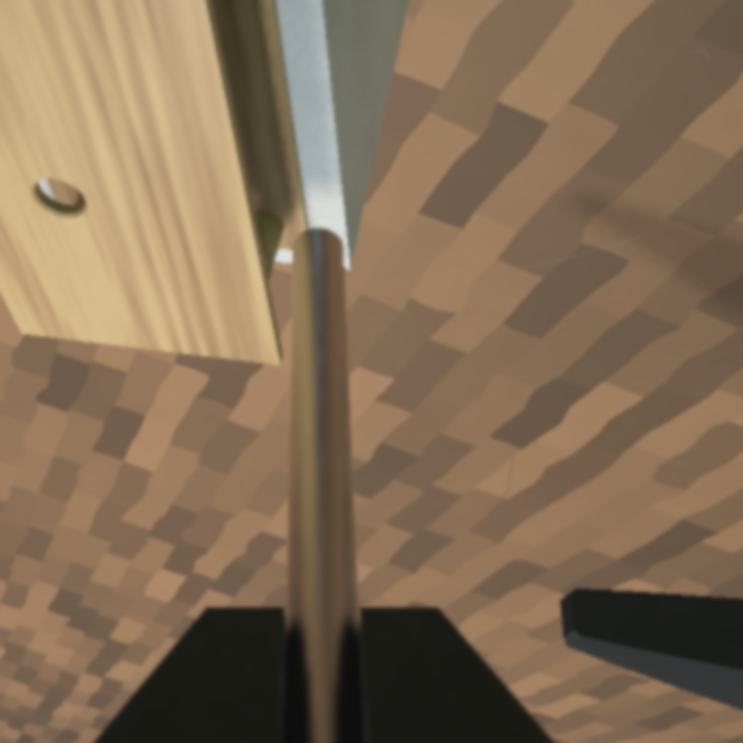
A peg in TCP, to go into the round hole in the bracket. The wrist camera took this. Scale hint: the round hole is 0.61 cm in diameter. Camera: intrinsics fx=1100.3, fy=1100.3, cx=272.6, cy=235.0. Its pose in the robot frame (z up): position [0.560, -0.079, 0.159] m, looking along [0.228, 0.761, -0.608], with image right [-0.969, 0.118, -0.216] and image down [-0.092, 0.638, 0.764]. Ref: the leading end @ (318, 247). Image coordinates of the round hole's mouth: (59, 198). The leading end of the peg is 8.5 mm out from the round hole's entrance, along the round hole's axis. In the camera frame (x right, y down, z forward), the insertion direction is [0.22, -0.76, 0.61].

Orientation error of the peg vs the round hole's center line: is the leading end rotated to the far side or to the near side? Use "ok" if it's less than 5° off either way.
far side
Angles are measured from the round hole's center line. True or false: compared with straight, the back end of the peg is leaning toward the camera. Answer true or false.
true
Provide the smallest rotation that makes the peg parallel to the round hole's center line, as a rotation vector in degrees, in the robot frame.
[-12, 12, 0]
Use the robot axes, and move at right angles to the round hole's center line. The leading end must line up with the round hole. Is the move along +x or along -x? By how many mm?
32.7 mm +x
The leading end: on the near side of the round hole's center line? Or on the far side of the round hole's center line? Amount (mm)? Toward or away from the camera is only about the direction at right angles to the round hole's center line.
18.4 mm to the near side
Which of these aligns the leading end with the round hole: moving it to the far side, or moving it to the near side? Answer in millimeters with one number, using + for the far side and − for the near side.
+18.4
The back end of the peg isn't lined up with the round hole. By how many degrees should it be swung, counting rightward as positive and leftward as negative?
-6°
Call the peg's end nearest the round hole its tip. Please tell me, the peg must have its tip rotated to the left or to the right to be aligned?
To the right.
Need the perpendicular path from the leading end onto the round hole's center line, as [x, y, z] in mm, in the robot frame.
[32.7, 6.2, 0.0]
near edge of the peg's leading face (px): (326, 228)
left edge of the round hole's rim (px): (33, 189)
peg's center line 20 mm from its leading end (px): (319, 393)
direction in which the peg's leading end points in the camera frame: [0.03, -0.61, 0.79]
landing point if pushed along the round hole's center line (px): (333, 185)
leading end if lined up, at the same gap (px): (33, 255)
